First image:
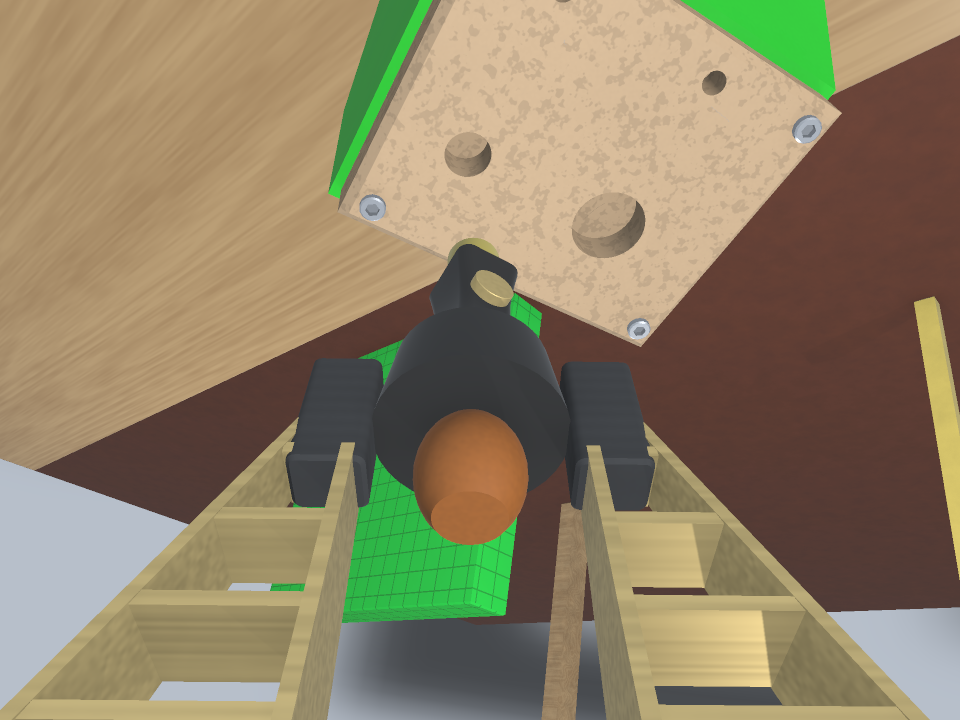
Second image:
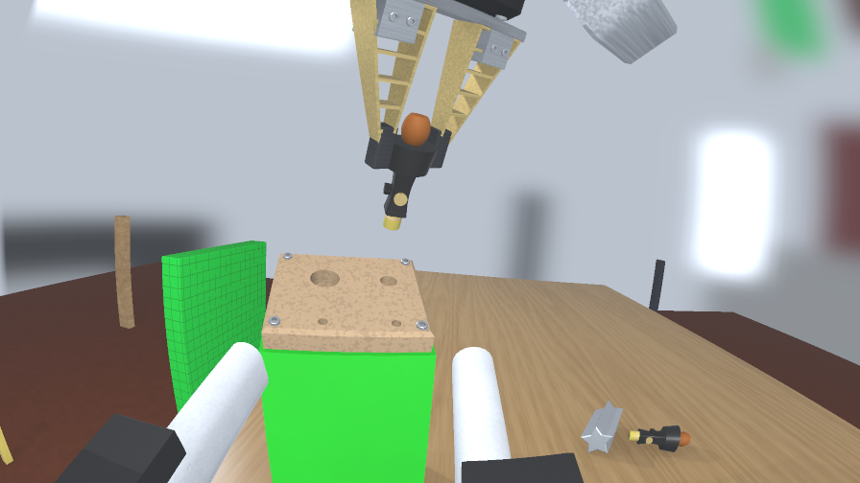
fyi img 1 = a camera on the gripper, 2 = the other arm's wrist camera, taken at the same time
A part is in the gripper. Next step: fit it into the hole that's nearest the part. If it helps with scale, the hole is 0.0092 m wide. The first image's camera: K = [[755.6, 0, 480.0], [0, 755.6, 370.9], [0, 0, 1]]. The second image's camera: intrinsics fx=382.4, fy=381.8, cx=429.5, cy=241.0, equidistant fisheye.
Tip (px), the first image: (473, 259)

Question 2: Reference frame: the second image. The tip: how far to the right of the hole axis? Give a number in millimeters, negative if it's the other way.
-2.7

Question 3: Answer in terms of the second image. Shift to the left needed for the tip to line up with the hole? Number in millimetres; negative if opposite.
-2.7
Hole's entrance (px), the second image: (388, 280)
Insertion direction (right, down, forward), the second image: [-0.17, 0.86, 0.47]
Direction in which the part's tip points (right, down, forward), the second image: [-0.26, 0.85, 0.47]

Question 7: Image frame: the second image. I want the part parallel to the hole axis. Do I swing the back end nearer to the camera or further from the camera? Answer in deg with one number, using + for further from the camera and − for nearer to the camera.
0
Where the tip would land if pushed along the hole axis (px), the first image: (464, 179)
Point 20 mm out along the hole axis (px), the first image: (474, 203)
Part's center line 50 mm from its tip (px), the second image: (415, 131)
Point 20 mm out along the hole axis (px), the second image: (393, 248)
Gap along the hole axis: 30.3 mm
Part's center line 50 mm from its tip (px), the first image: (470, 467)

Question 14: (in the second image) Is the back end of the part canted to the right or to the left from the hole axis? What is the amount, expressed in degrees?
Right, 5 deg

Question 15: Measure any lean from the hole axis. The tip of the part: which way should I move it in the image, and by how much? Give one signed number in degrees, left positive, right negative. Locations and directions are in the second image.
-5°

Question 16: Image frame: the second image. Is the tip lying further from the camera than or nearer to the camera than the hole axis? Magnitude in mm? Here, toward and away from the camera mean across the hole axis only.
Further, 4.4 mm
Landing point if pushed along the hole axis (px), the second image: (384, 275)
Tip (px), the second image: (391, 226)
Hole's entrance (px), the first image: (468, 154)

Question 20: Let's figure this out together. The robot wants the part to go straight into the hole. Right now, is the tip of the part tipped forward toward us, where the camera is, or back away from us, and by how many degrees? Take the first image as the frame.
Back away from us, 4 degrees.

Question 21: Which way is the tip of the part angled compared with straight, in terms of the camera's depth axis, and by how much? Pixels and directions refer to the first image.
Away from the camera, 4°

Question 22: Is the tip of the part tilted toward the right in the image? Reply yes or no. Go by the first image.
yes

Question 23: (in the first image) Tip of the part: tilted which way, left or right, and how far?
3° to the right
